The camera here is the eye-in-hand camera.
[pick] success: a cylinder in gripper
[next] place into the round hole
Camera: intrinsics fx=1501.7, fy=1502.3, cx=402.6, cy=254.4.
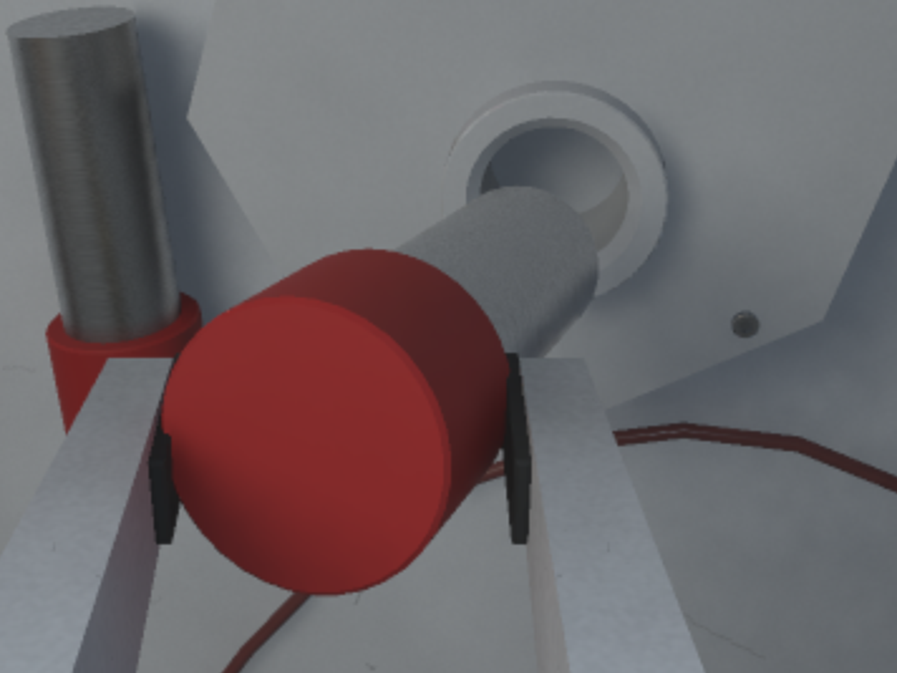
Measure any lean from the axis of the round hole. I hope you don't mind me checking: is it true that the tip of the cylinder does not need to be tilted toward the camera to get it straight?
No
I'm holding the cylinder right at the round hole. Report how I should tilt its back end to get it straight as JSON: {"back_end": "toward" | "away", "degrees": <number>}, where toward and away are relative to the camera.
{"back_end": "away", "degrees": 8}
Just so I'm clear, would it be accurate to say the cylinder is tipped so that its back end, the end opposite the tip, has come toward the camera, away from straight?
Yes
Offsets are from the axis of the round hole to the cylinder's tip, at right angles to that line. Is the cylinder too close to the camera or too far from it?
Too close
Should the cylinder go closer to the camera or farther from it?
Farther
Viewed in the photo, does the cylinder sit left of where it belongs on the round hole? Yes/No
Yes
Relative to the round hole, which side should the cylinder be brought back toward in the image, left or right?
Right
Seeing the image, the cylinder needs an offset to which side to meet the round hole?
The right
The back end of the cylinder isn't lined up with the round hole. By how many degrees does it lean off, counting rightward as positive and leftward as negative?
-13°
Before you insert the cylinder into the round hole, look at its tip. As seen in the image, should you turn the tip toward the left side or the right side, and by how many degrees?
The left side, 13 degrees
